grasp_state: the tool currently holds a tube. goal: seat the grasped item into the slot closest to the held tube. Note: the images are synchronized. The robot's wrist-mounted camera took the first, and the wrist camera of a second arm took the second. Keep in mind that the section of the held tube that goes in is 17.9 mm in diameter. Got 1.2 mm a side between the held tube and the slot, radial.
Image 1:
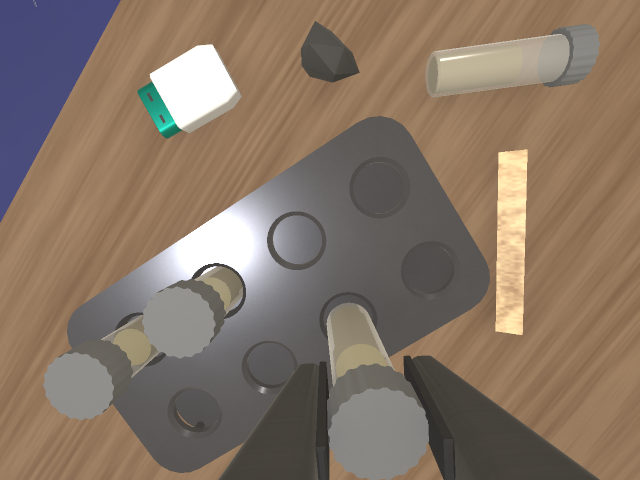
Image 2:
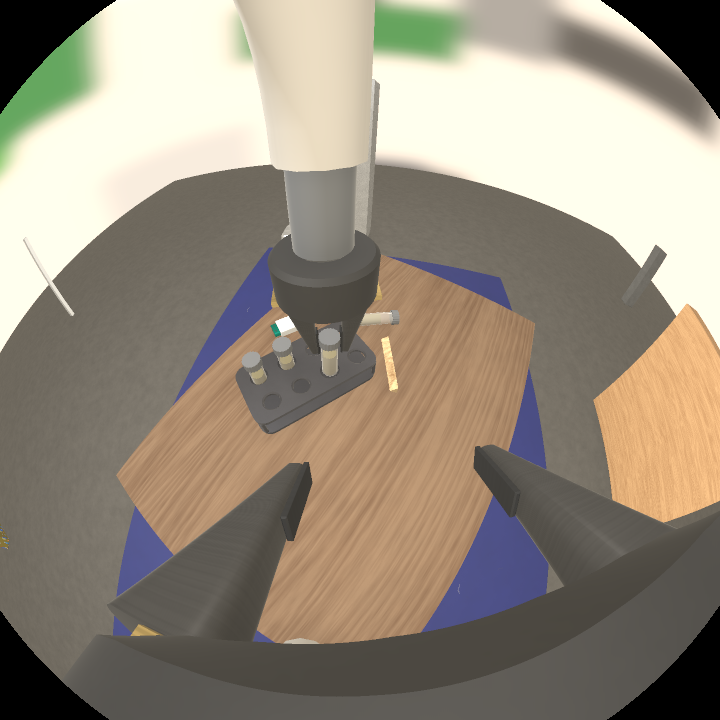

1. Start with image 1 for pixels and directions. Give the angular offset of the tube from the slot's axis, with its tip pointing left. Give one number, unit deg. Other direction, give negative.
2
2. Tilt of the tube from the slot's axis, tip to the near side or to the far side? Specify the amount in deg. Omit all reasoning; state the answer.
near side, 2°
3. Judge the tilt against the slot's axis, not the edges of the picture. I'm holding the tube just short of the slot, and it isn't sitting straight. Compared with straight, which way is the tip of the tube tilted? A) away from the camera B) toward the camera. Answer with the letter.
B
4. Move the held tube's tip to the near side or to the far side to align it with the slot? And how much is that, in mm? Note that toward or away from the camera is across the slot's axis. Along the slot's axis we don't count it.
near side, 0.9 mm
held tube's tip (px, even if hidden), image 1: (348, 323)
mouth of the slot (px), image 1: (348, 320)
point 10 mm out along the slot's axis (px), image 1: (349, 329)
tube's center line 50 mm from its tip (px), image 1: (369, 400)
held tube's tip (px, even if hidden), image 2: (329, 370)
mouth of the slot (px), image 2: (329, 369)
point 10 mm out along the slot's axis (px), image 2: (329, 365)
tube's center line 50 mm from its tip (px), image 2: (329, 343)
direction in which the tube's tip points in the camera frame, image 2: [-0.08, 0.57, 0.82]
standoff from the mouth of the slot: 0.6 mm
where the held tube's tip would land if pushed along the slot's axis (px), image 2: (329, 370)
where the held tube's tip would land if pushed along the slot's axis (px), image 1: (348, 322)
